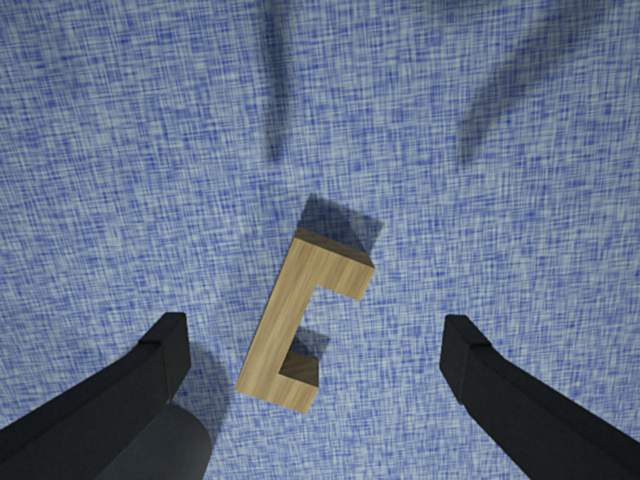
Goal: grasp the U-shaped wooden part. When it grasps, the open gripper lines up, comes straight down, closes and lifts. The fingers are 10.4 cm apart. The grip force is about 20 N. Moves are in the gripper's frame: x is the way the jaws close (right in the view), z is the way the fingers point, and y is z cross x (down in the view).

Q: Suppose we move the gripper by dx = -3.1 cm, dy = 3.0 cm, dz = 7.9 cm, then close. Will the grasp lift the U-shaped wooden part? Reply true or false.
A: true
